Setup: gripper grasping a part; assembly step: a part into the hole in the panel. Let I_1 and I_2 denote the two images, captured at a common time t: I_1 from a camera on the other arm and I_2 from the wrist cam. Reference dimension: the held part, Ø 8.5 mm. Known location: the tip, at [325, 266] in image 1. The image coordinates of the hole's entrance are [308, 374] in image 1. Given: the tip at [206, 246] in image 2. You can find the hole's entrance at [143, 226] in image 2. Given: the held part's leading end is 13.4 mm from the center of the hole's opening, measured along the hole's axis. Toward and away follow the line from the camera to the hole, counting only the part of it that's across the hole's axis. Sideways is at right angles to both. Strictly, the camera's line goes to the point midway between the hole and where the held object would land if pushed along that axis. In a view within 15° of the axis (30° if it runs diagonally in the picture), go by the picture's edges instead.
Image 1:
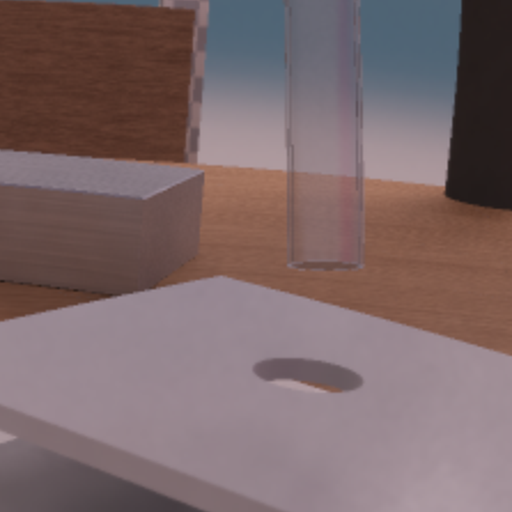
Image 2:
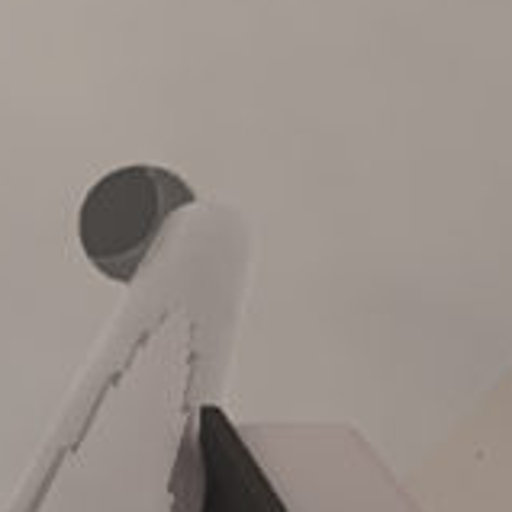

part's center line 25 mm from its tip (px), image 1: [322, 49]
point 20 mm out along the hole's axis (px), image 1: [327, 204]
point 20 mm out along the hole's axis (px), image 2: [200, 258]
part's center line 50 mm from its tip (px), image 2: [149, 397]
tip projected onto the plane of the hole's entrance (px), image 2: [167, 225]
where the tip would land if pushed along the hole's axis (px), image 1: [312, 381]

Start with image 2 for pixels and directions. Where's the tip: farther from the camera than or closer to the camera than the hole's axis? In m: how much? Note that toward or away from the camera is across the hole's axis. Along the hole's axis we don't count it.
farther, 0.0020 m

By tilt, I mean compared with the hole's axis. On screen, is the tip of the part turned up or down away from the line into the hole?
up

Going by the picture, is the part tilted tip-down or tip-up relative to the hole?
tip-up

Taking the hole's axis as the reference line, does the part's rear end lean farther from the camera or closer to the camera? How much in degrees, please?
closer, 16°

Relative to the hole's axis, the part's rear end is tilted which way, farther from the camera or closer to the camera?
closer

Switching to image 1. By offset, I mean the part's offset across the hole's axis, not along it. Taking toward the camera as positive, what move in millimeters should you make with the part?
-2.4 mm

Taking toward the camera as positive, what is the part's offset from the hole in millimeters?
2.4 mm
